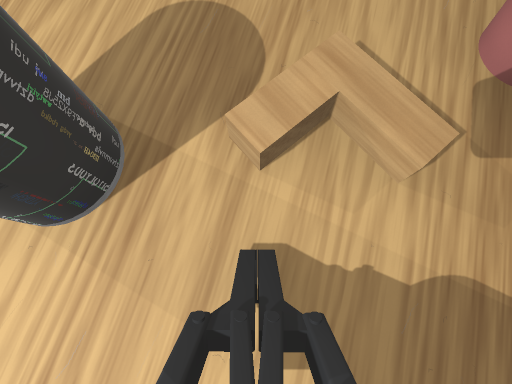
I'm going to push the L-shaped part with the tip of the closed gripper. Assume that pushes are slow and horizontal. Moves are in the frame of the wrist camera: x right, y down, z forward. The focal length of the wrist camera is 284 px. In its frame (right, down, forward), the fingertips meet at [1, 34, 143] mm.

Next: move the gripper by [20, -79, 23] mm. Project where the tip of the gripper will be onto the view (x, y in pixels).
[291, 113]

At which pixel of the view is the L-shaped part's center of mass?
[334, 110]

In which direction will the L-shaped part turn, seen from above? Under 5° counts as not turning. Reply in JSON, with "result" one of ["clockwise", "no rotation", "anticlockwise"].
{"result": "clockwise"}
